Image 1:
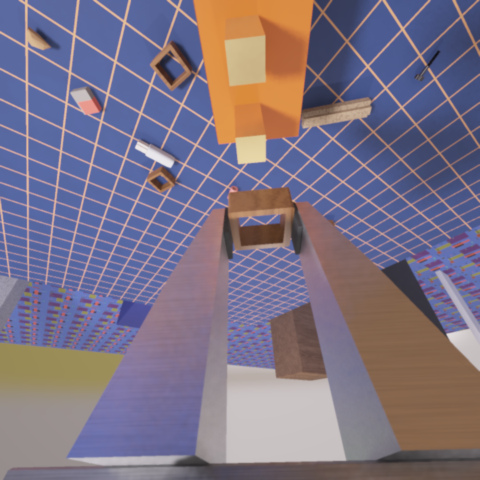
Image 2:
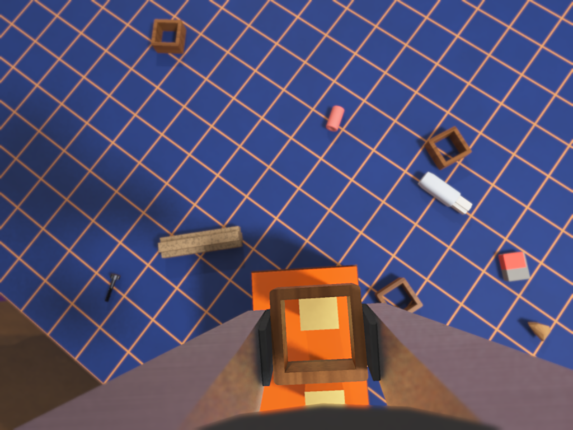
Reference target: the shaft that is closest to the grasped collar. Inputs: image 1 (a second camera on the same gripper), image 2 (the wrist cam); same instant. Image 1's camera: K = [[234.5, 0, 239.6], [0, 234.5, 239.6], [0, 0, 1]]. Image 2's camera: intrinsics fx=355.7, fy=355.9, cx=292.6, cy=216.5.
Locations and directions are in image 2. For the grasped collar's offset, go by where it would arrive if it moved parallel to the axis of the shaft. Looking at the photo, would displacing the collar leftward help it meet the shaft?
No
